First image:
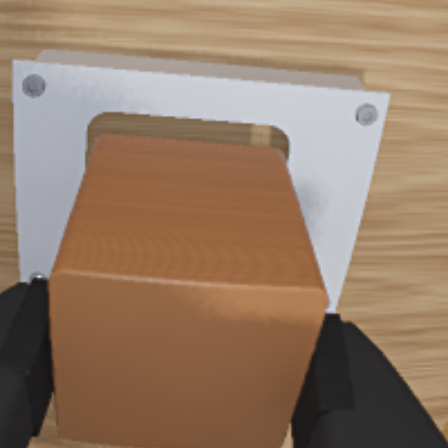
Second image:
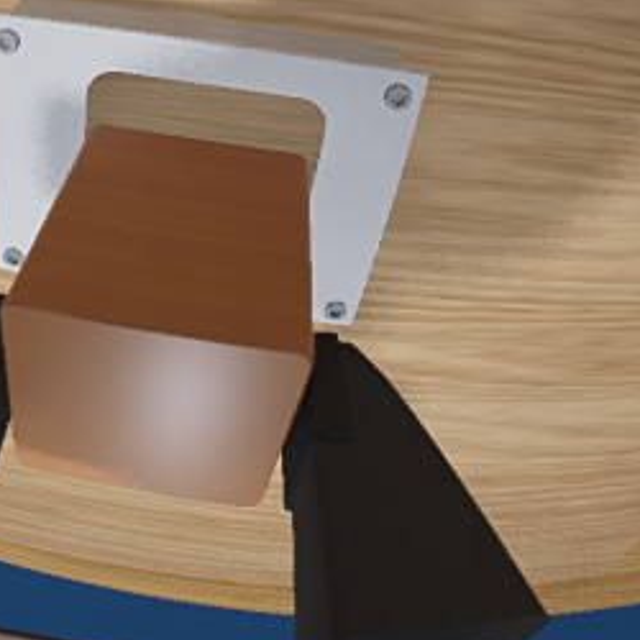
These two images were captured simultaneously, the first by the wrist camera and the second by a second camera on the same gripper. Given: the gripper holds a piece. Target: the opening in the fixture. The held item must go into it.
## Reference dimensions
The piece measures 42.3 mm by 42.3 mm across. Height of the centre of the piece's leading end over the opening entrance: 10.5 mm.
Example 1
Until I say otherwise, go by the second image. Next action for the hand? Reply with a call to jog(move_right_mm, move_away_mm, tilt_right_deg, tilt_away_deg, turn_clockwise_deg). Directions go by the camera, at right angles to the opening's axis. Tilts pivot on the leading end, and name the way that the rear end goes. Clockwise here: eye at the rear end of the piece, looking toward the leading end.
jog(-0.1, -2.8, 0, 0, 0)
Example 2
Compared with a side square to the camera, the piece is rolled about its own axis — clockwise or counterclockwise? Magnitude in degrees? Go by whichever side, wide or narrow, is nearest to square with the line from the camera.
3.4 degrees counterclockwise
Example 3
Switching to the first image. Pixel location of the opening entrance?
(181, 208)
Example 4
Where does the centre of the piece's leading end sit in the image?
(182, 221)
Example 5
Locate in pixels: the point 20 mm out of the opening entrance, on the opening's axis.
(180, 254)
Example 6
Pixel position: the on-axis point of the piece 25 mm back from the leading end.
(181, 288)
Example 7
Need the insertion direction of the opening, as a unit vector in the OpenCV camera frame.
[0.02, -0.34, 0.94]
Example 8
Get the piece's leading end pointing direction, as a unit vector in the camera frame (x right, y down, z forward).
[0.02, -0.34, 0.94]
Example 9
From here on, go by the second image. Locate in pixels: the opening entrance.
(195, 187)
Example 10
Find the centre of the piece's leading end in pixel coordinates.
(187, 226)
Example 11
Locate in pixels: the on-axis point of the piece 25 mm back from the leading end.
(169, 311)
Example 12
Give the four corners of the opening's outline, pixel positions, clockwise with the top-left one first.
(87, 67), (331, 102), (287, 287), (81, 254)
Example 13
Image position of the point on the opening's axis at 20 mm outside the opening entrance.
(183, 245)
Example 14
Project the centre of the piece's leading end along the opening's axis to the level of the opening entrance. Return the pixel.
(193, 197)
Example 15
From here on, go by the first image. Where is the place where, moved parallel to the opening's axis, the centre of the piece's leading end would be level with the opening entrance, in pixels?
(183, 198)
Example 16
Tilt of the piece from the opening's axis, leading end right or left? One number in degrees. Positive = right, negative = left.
0.0
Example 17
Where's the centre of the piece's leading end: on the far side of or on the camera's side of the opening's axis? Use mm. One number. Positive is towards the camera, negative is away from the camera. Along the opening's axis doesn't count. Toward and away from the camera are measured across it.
3
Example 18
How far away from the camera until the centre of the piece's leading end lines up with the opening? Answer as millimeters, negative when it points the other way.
3
